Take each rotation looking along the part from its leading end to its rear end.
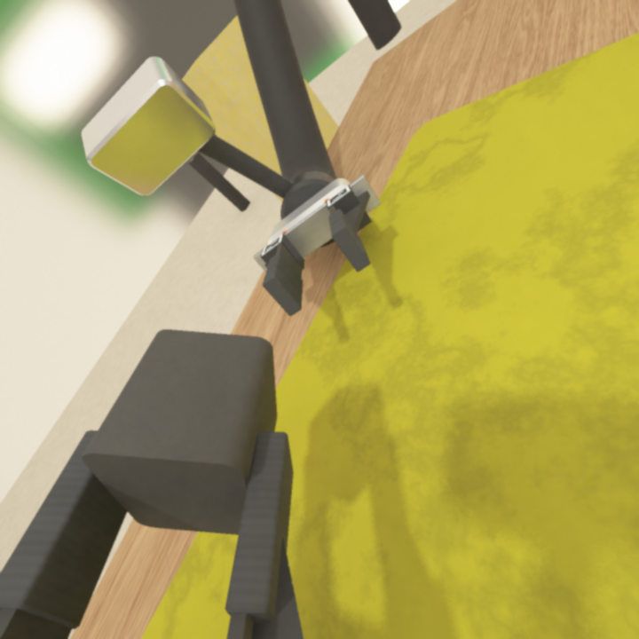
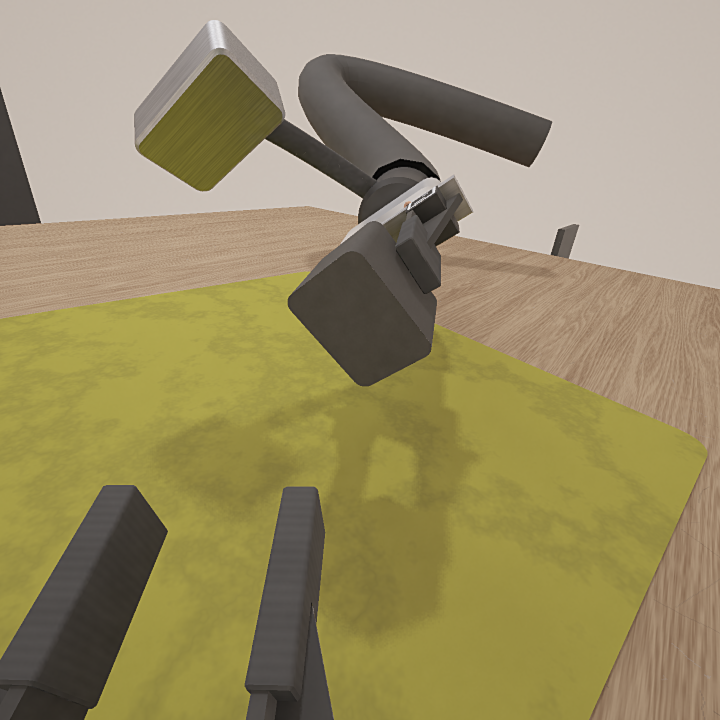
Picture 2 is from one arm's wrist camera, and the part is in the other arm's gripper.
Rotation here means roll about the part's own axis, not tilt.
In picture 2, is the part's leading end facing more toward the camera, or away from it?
toward
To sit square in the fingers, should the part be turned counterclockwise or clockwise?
clockwise
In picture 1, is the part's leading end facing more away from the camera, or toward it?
away
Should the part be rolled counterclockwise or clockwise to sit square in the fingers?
clockwise
